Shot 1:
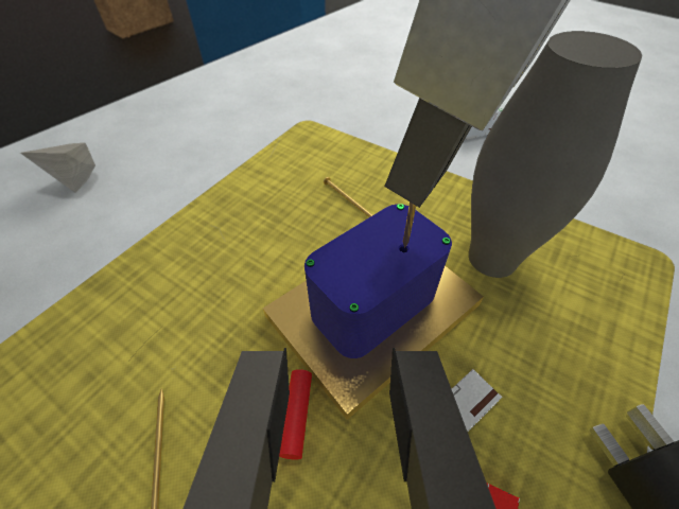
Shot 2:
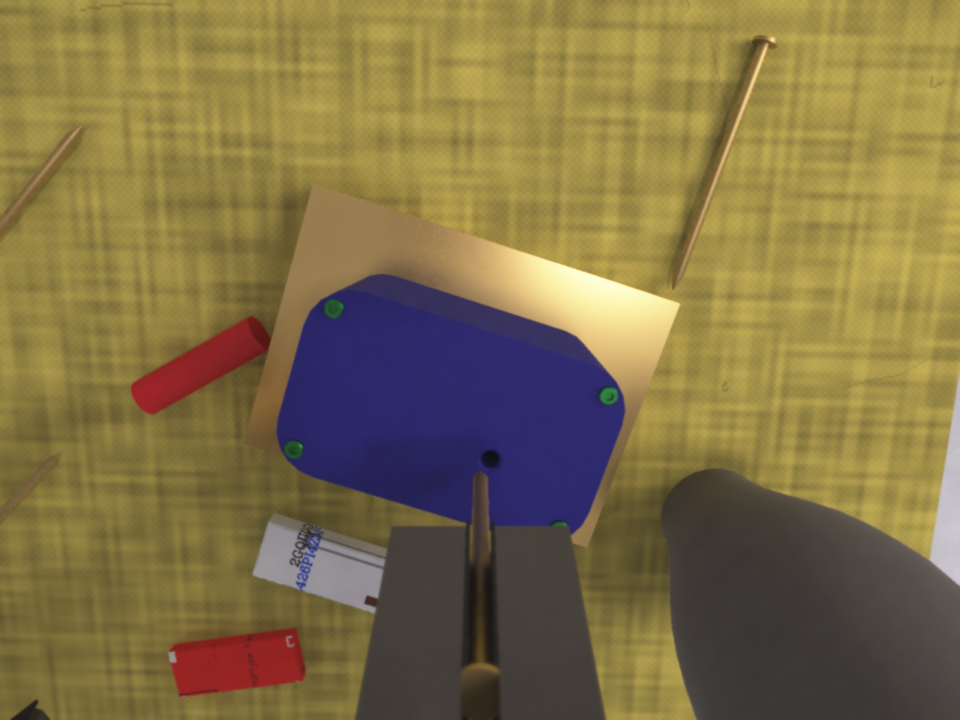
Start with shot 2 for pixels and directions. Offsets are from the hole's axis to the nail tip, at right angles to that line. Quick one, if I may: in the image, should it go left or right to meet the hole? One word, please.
right
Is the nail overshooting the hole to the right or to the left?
left
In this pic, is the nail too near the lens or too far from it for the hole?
Too far
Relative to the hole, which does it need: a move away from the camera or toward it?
toward
